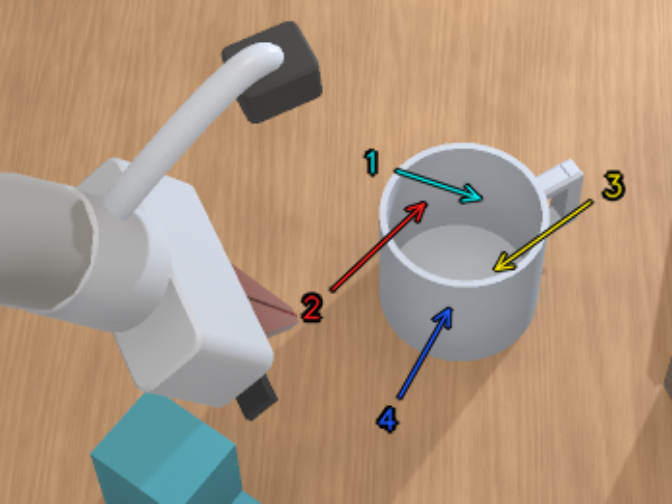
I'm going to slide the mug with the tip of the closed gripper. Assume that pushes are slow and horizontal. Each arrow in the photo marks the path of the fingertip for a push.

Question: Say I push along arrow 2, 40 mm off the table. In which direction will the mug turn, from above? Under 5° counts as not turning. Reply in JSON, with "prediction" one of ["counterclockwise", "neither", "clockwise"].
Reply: {"prediction": "clockwise"}
